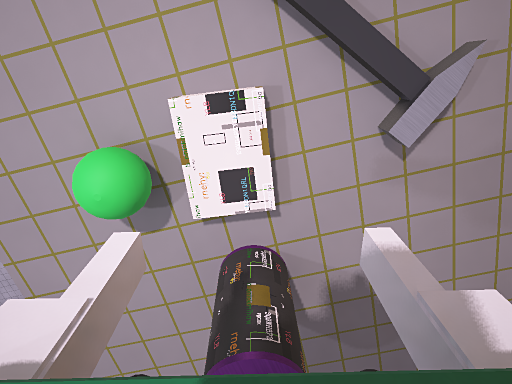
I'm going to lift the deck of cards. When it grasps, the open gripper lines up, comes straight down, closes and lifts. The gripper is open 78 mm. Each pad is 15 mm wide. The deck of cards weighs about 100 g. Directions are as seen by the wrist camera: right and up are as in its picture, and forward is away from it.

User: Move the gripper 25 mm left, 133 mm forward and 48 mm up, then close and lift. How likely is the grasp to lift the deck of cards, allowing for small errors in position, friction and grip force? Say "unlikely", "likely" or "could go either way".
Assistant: could go either way
